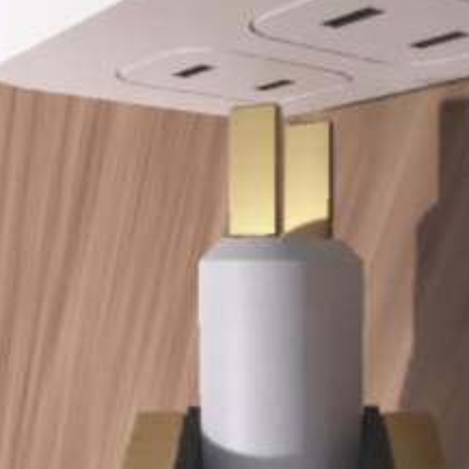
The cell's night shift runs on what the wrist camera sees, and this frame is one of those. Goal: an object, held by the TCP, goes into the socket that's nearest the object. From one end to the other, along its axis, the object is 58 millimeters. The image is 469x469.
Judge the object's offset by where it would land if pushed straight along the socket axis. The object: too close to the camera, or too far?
Too close

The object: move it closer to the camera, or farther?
Farther

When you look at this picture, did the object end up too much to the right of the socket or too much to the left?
right

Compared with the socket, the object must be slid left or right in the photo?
Left

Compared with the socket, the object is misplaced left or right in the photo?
Right
